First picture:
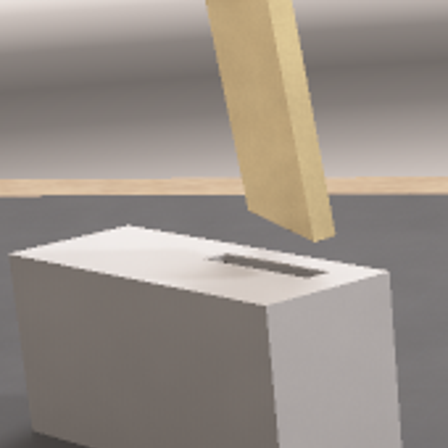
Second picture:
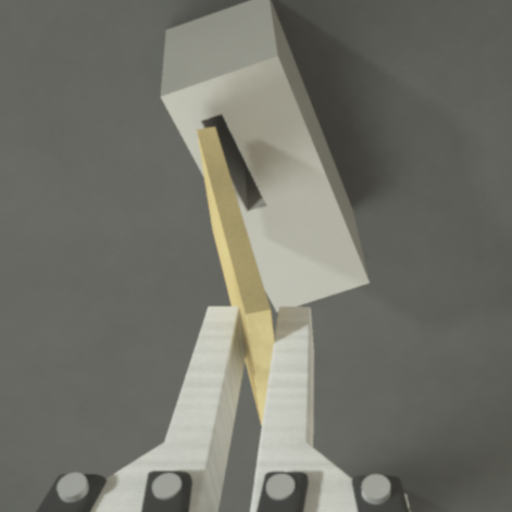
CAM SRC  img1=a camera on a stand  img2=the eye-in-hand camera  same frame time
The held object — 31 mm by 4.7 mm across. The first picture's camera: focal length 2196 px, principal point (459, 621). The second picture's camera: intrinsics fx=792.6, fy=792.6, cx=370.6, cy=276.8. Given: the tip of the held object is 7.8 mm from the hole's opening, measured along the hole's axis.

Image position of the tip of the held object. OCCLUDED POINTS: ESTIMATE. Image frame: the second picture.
(213, 179)
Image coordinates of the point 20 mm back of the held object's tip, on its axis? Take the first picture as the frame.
(271, 125)
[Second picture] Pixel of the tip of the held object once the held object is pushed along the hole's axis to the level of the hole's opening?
(213, 163)
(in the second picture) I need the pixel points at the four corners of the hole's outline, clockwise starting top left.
(201, 121), (221, 114), (266, 205), (247, 211)
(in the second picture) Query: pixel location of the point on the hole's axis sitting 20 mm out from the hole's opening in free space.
(237, 209)
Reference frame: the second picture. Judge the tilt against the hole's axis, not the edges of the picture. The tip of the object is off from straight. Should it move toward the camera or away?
toward
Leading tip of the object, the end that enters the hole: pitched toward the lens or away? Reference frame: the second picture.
Away
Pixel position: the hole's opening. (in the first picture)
(265, 265)
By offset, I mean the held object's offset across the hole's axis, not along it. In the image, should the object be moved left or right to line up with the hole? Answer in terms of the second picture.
Right
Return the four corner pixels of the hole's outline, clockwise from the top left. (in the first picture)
(203, 258), (225, 253), (329, 271), (307, 277)
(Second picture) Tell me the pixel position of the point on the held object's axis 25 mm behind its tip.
(228, 232)
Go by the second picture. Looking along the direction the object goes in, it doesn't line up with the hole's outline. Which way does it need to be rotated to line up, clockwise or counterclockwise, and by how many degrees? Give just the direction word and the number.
counterclockwise 16.4
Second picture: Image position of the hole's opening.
(235, 165)
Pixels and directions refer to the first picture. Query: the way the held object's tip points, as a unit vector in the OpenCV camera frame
[0.15, 0.87, 0.47]
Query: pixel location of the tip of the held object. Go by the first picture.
(290, 223)
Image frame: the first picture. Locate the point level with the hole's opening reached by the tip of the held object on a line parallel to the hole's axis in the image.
(294, 261)
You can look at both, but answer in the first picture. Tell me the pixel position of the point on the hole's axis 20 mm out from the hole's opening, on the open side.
(256, 164)
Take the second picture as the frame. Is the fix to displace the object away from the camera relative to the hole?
Yes
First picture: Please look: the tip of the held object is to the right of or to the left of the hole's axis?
right
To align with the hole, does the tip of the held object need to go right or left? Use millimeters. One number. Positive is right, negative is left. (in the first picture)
-5.9
